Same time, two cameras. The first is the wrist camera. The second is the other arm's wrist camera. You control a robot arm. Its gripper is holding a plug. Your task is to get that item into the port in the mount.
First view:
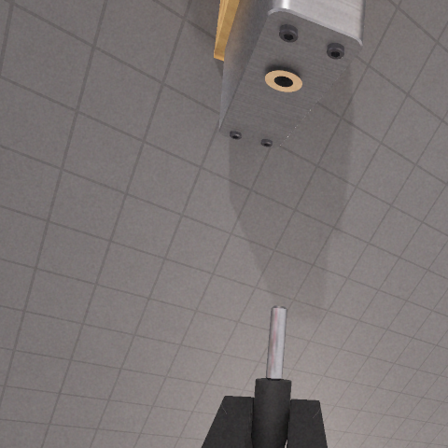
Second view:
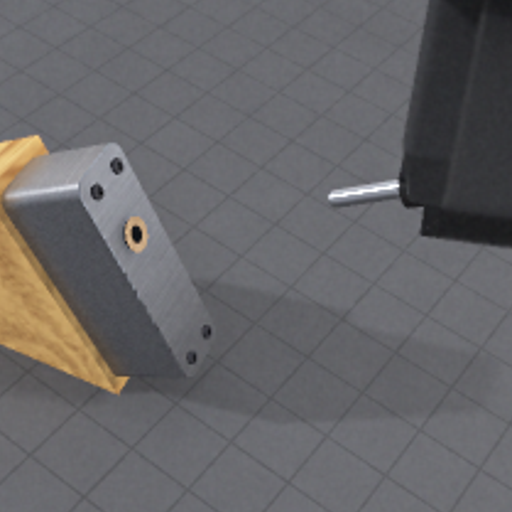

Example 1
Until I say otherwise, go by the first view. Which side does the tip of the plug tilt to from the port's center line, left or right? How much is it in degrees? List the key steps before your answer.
Tip at [279, 306]
30 mm back along its center line: [269, 430]
If it were straight, that would be at [270, 428]
The difference has a component of 0.4 px left
At about 4.16 px/mm, that's 0.4 / 4.16 = 0.1 mm
Its back end leans asin(0.1 / 30) = 0° that way
Final answer: 0°
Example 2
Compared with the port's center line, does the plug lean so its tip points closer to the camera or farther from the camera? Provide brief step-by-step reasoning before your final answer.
If it were straight, the plug would be seen about 90° from end-on
It's seen about 86° from end-on
Its back end leans 90 - 86 = 4° closer to the camera, so its tip points farther from the camera
Final answer: farther
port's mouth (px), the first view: [283, 81]
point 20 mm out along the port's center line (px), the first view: [277, 161]
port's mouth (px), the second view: [136, 234]
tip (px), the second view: [331, 199]
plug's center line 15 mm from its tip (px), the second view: [393, 189]
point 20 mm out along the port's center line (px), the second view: [199, 228]
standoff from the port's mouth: 55.9 mm
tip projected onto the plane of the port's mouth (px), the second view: [136, 220]
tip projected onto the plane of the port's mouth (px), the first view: [296, 80]
